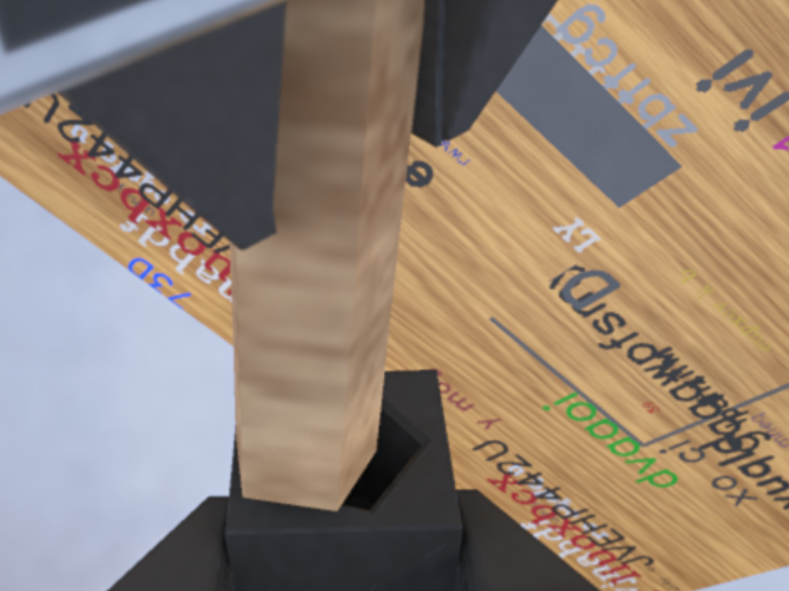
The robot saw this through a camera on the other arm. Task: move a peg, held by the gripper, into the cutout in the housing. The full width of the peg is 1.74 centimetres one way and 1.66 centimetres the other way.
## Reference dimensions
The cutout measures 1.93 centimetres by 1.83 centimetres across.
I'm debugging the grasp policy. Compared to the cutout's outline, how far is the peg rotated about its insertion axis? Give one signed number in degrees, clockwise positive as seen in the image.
-9°

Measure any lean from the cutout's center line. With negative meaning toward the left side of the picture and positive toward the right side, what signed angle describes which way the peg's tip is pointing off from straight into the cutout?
-5°

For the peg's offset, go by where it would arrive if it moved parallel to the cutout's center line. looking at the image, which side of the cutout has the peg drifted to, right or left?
left

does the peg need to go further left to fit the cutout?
no

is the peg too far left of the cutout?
yes

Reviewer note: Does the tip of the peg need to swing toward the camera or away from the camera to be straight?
The tip needs to swing 5° away from the camera.

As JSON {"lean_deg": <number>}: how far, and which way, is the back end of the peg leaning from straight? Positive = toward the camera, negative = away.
{"lean_deg": -5}

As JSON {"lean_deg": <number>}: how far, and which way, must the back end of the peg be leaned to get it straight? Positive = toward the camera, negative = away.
{"lean_deg": 5}

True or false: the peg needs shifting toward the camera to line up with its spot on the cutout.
False

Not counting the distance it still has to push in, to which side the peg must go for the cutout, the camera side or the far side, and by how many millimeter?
To the far side, 3.4 mm.

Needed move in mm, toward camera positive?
-3.4 mm
